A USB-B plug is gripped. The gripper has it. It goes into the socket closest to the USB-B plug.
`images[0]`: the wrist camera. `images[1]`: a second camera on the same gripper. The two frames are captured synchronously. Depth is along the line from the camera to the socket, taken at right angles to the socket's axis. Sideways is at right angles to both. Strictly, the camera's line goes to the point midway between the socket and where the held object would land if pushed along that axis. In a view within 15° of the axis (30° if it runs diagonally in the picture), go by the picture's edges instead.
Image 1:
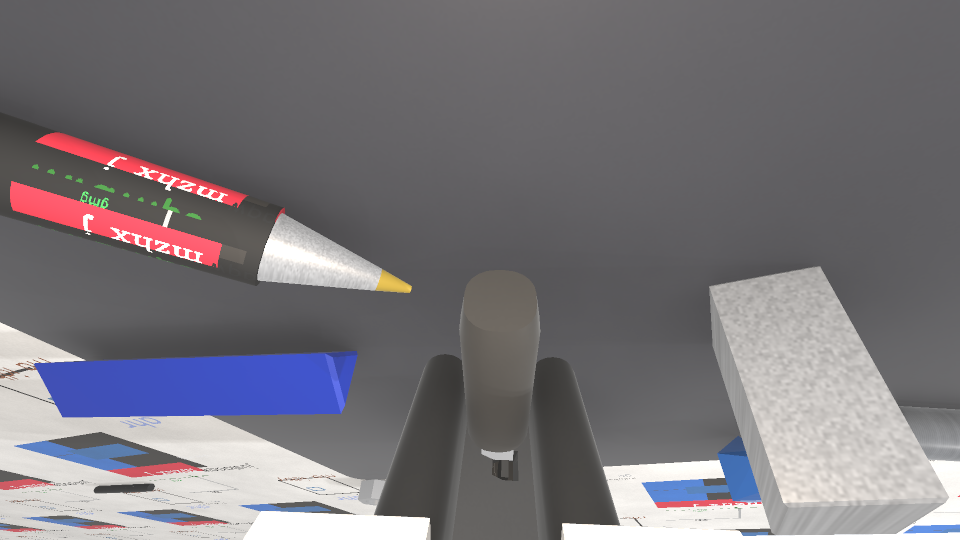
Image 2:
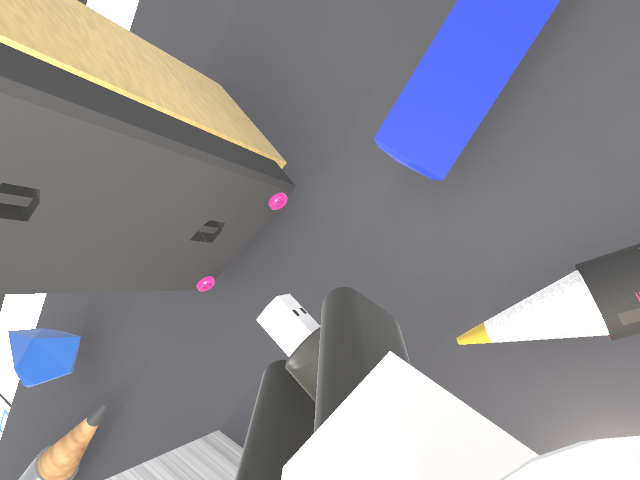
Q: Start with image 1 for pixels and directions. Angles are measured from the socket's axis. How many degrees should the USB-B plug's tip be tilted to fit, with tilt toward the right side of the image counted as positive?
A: -7°
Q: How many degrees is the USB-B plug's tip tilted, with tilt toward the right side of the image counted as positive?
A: 7°
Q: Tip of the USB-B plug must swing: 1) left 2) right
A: 1
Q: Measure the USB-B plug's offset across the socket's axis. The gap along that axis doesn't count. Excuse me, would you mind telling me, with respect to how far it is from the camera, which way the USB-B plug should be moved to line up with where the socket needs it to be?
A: Farther from the camera
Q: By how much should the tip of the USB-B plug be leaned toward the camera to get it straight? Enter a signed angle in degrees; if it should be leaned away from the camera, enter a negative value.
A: -4°
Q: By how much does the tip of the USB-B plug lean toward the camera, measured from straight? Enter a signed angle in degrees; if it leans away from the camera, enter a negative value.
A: 4°
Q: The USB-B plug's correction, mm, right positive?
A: 3.9 mm
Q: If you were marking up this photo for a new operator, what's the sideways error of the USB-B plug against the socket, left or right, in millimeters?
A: Left, 3.9 mm
